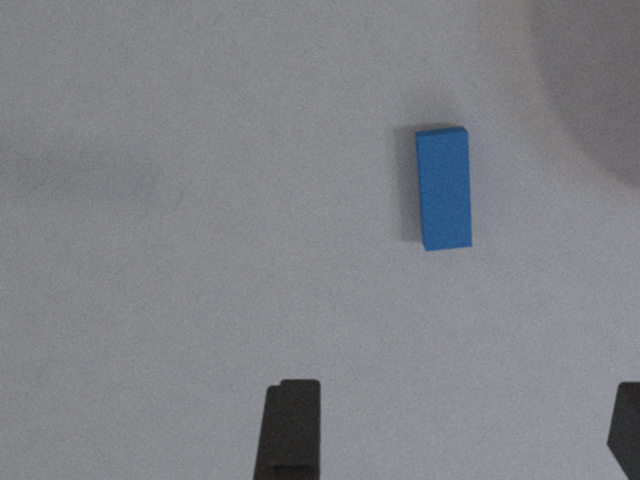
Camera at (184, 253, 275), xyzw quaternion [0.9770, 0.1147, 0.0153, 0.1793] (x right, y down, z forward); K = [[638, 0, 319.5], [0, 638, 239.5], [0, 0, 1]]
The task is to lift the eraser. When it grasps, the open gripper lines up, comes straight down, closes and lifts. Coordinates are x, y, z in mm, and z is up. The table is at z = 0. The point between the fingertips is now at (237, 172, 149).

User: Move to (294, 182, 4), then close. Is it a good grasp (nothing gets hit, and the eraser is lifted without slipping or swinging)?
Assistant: No.
